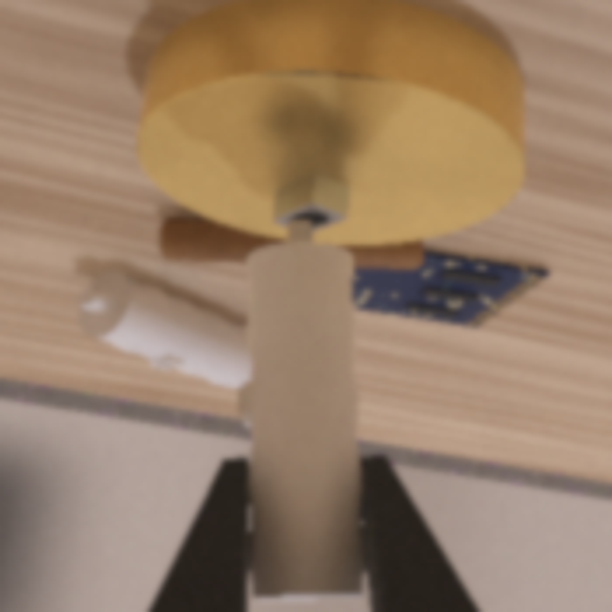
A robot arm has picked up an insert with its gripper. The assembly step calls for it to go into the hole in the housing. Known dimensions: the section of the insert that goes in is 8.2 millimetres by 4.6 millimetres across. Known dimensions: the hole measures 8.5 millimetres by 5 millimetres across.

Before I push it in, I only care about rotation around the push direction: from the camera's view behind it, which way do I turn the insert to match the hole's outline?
Clockwise
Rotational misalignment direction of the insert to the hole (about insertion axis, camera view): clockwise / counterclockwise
counterclockwise
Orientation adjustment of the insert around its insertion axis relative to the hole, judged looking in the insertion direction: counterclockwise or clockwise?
clockwise
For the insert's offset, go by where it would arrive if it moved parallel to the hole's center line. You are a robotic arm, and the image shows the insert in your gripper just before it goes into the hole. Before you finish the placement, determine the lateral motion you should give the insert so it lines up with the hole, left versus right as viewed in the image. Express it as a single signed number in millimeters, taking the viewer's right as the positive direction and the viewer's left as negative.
+1.7 mm
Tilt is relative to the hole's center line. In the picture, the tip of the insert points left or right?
left
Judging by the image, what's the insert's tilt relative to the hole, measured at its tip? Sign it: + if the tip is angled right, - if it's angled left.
-6°
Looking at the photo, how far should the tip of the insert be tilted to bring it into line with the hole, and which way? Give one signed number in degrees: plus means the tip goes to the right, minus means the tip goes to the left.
6°
